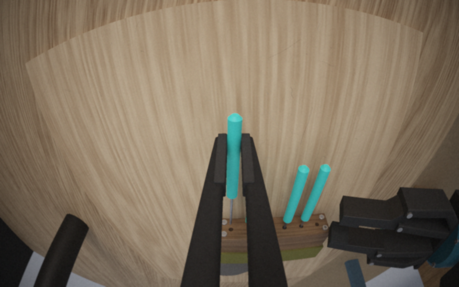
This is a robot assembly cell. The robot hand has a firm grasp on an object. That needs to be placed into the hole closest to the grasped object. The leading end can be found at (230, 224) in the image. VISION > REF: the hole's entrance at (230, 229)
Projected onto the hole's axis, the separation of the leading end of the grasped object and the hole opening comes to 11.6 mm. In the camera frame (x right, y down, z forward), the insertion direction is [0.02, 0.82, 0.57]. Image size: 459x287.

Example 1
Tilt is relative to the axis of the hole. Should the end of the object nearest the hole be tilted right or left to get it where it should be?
right
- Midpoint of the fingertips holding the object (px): (234, 140)
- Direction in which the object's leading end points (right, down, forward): [-0.02, 0.82, 0.58]
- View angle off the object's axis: 31°
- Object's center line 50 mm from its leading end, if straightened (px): (229, 186)
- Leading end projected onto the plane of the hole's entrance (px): (230, 231)
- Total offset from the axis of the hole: 2 mm
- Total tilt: 2°
